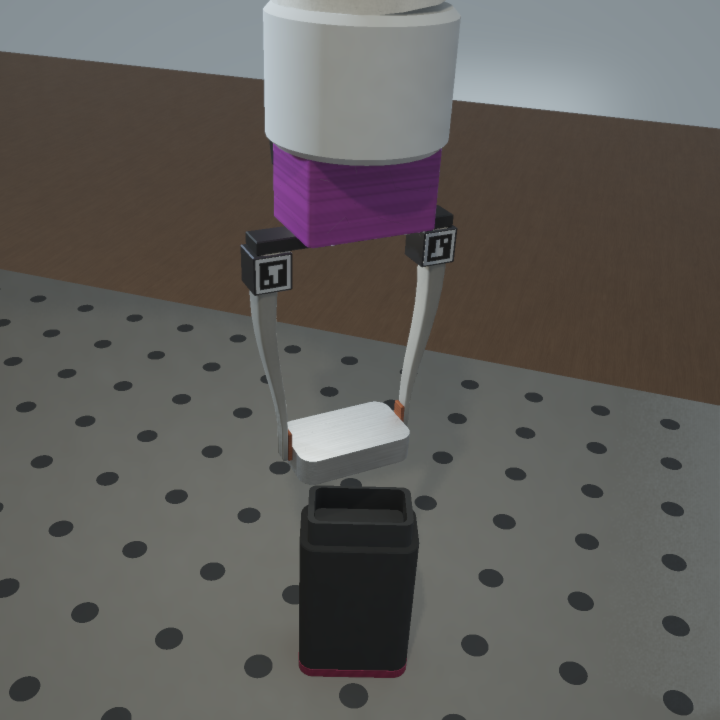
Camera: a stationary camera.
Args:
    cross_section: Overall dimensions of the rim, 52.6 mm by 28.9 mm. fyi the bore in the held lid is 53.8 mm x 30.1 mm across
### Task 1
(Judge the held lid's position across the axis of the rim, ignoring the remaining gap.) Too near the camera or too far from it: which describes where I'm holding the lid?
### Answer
Too far from it.
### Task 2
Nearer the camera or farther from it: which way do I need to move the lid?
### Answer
Nearer the camera.
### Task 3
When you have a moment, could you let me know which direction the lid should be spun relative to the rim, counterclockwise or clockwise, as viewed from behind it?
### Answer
Clockwise
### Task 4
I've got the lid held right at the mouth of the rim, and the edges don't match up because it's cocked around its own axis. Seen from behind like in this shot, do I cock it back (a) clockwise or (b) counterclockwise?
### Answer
a
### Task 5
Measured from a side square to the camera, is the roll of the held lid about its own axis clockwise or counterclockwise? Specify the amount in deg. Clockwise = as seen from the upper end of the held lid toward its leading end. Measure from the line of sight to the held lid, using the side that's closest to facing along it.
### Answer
Counterclockwise, 27°
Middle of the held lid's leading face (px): x=344, y=453
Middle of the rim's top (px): x=360, y=504
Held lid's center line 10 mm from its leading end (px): x=345, y=436
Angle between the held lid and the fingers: 0°
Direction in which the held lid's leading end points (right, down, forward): [-0.03, 0.86, 0.52]
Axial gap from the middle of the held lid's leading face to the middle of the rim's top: 23.8 mm
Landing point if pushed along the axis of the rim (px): x=343, y=489
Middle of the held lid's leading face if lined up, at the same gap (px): x=362, y=467
